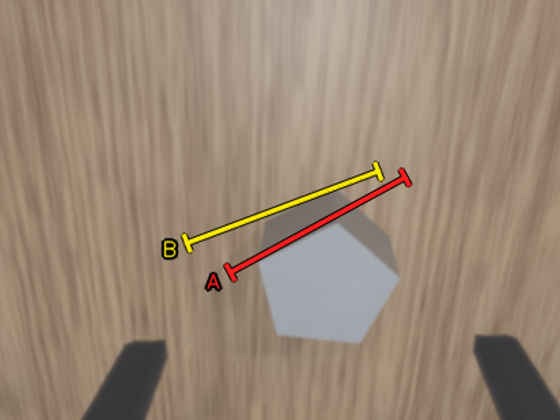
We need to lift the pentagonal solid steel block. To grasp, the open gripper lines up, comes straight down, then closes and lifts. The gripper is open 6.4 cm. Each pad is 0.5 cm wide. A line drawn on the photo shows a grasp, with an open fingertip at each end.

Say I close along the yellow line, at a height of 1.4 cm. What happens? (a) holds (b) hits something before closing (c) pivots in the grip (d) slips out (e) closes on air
e
